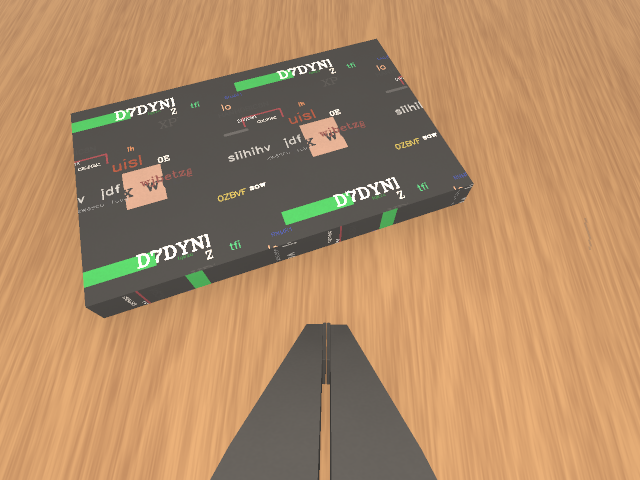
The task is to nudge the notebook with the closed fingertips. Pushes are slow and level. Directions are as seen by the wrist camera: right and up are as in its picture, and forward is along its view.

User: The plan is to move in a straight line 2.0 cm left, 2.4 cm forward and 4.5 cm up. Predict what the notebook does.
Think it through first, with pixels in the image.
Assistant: The push goes from (326, 333) to (276, 204).
In the image, it goes mostly up.
The center of mass is at (261, 156).
The push's line passes through the center of mass.
Pushing up, through the center of mass, slides it with almost no turn.
Answer: It slides along with almost no turn.

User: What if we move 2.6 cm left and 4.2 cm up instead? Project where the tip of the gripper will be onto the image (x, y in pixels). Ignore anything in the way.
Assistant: (250, 208)

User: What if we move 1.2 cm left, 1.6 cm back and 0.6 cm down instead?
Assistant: (288, 365)

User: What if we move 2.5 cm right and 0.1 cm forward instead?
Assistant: (401, 332)

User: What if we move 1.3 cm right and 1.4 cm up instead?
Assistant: (364, 291)

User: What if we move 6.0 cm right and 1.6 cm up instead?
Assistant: (506, 286)
